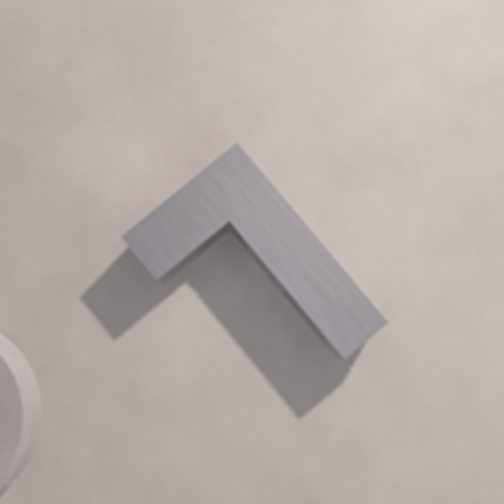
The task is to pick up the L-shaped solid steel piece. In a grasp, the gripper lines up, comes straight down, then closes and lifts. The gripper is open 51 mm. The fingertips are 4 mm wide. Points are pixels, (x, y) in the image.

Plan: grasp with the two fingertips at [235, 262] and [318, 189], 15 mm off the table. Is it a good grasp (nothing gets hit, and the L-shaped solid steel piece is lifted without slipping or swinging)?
Yes
